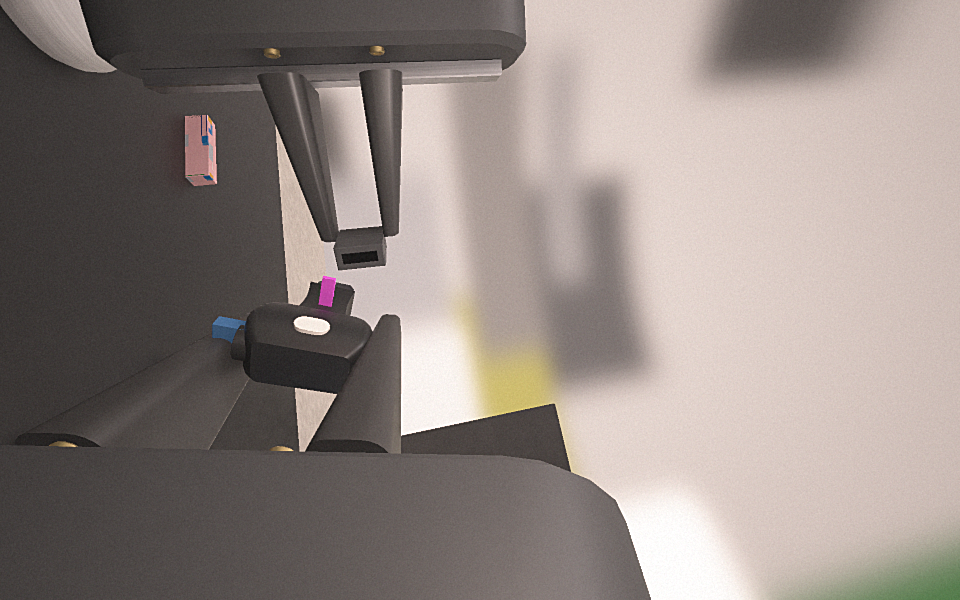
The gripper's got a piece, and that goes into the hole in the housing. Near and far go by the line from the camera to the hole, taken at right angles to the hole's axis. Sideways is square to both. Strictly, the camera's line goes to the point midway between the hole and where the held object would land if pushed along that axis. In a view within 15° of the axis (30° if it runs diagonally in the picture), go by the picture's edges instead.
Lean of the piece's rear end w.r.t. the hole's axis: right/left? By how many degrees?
4 degrees left

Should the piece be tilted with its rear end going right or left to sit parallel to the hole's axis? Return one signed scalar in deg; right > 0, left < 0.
4

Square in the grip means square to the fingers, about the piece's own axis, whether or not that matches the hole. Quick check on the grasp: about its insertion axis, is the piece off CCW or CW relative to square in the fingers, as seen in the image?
CW

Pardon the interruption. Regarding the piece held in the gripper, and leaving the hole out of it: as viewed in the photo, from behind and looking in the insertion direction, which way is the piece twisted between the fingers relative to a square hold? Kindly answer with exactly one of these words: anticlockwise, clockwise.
clockwise

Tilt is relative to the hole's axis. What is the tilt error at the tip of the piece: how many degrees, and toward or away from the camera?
3° toward the camera

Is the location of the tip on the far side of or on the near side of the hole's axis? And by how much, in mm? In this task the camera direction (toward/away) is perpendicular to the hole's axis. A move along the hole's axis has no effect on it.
8.3 mm to the far side

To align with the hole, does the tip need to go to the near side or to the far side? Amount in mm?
8.3 mm to the near side

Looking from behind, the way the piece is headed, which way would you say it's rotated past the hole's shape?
Clockwise.
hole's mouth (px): (360, 257)
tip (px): (337, 285)
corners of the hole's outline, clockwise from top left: (341, 254), (376, 250), (378, 260), (343, 264)
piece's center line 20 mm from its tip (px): (324, 313)
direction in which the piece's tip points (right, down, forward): [-0.11, -0.50, 0.86]
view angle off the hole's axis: 23 degrees
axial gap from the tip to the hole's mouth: 11.7 mm
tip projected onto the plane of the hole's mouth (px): (341, 272)
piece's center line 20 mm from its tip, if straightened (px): (330, 312)
